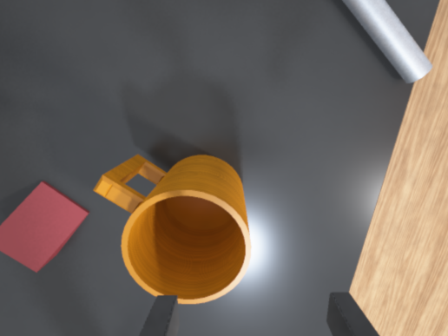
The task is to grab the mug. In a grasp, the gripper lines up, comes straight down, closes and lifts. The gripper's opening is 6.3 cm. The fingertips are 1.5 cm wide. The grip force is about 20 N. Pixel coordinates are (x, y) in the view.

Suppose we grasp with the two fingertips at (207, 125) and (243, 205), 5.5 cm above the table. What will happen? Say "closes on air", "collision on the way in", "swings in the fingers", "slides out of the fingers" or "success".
collision on the way in
